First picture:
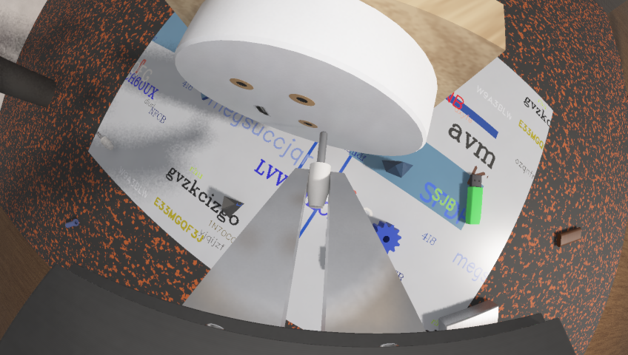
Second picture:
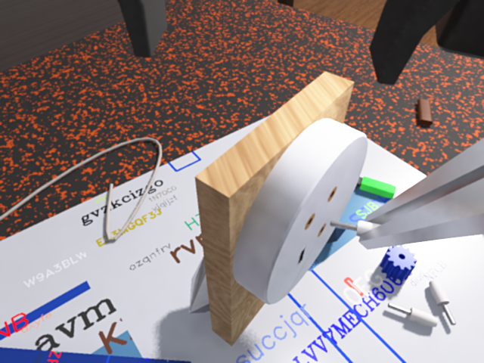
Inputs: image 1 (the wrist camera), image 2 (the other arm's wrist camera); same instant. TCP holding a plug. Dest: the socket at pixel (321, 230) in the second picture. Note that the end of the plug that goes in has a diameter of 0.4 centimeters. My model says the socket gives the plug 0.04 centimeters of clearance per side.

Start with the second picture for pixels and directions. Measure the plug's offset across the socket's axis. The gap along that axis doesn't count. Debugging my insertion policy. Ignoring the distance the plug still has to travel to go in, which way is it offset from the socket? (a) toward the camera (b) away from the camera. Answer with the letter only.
b
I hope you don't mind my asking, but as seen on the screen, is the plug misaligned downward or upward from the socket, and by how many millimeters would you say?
Upward, 6.8 mm
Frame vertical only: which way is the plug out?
Toward the top
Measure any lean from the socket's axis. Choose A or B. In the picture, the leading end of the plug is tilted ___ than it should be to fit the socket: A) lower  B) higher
A
